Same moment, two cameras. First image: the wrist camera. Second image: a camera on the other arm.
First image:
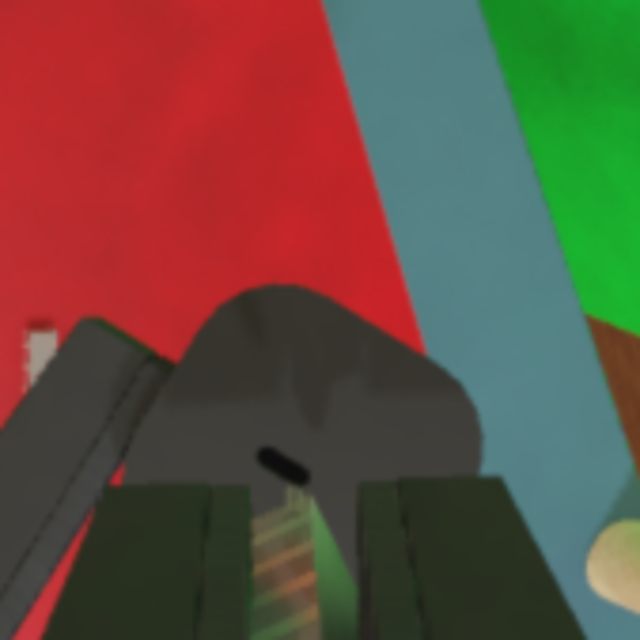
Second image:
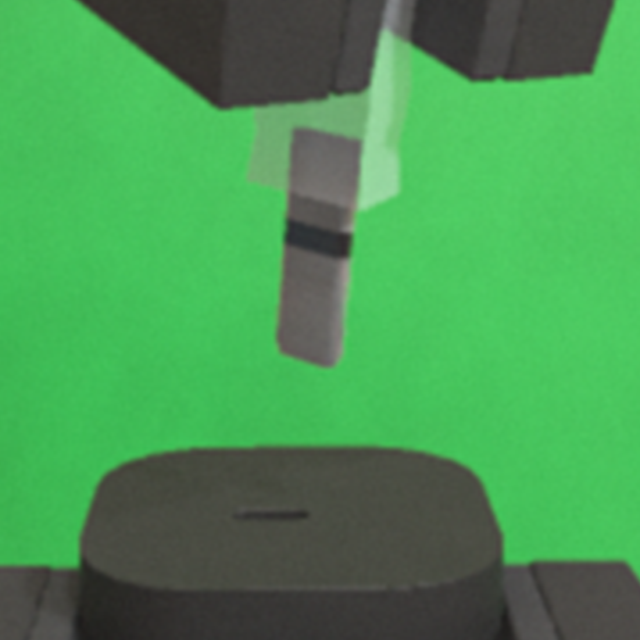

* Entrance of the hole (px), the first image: [282, 466]
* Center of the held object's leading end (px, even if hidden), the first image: [301, 511]
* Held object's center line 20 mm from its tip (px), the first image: [306, 603]
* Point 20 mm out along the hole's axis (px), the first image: [288, 491]
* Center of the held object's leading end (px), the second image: [307, 358]
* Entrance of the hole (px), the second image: [271, 514]
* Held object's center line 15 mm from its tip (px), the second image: [329, 114]
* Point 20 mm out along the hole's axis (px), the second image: [268, 198]
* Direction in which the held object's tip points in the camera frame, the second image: [-0.08, 0.90, 0.42]
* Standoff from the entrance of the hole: 10.5 mm
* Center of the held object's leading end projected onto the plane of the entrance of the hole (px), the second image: [307, 522]
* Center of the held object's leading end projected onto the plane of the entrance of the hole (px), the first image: [297, 496]
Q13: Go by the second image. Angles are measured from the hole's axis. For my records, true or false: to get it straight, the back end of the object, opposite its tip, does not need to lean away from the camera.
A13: False
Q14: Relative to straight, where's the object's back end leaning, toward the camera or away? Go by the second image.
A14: It's leaning toward the camera.
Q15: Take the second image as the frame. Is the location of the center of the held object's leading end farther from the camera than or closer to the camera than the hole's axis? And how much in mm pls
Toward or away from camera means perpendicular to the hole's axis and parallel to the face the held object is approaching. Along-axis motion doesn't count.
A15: Closer, 1.4 mm
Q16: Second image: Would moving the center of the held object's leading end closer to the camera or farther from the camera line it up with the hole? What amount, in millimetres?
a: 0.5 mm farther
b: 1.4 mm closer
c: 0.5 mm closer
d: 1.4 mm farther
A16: d
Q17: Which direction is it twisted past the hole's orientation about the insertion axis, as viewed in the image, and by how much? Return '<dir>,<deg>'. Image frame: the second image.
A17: clockwise,33
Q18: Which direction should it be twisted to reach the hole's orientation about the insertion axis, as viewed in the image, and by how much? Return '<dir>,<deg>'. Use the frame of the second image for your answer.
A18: counterclockwise,33
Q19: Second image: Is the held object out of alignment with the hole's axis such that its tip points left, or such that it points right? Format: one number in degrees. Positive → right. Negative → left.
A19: -5
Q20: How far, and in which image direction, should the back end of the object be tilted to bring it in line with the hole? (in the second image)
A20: 5° to the left
